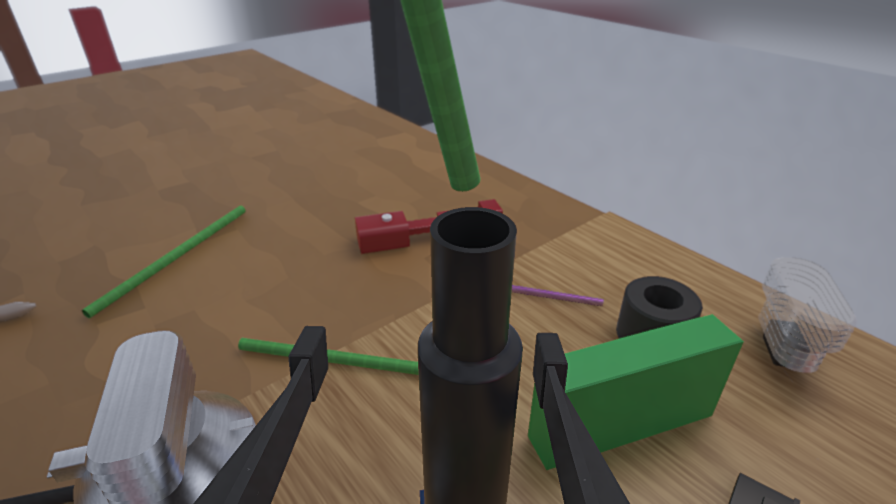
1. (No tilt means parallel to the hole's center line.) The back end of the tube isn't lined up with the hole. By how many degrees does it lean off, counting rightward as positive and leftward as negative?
-12°

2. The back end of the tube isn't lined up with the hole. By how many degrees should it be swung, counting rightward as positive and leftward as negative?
+12°

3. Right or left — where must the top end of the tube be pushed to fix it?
It must be pushed to the right.

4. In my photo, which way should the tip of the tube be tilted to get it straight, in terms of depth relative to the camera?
Toward the camera

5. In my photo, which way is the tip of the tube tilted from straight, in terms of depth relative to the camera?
Away from the camera

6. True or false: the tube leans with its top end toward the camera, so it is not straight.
True

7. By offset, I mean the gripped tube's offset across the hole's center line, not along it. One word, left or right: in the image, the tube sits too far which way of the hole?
left

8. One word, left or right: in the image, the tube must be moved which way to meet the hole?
right

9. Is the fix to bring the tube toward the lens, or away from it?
Away from the lens, 0.7 mm.
